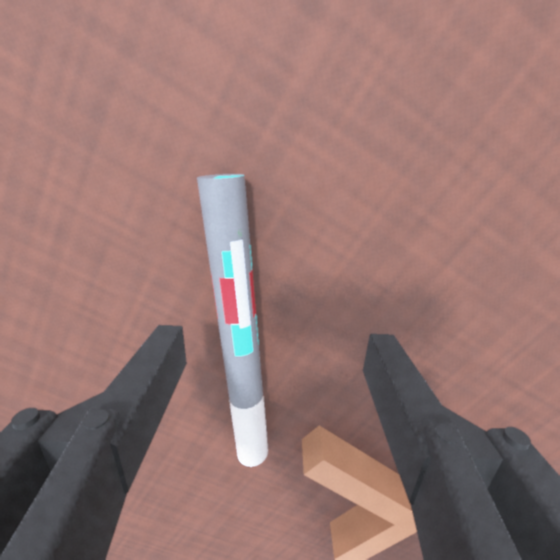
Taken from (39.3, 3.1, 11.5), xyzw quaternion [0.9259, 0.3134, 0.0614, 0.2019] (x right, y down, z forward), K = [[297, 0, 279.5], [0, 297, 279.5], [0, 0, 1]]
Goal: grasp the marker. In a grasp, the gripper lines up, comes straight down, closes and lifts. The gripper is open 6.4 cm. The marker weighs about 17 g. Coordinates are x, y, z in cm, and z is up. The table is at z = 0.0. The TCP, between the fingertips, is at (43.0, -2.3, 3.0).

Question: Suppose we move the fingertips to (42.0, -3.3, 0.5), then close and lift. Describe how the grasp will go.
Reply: It's held firmly, and lifts cleanly.
